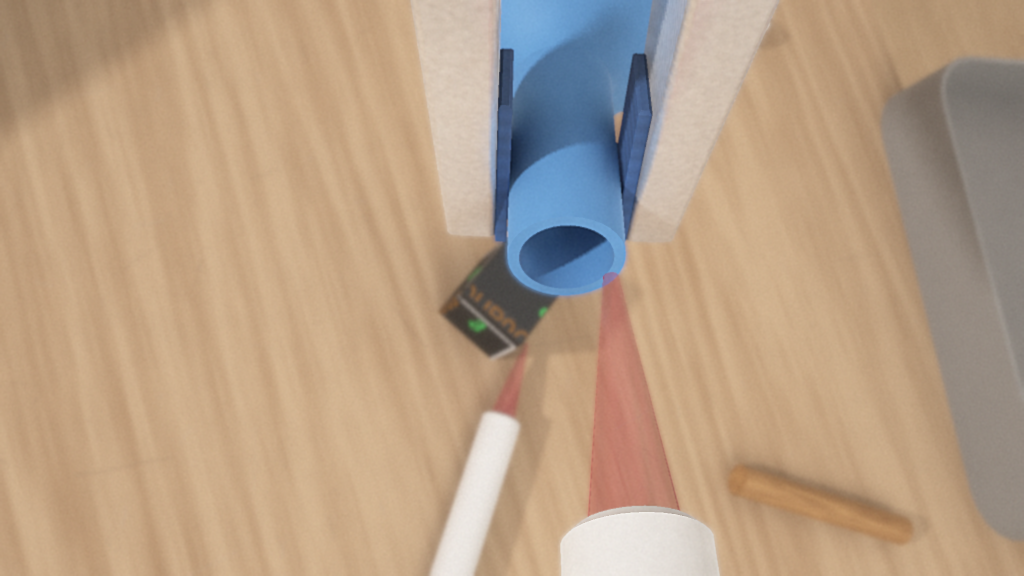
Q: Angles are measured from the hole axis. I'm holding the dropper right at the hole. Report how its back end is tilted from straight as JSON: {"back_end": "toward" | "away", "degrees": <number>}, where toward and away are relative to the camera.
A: {"back_end": "away", "degrees": 1.8}
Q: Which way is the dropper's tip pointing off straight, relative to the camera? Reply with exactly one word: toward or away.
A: toward
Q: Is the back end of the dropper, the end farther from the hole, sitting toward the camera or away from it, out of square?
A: Away from it
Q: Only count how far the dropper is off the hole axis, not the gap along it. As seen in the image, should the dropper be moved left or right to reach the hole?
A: Left
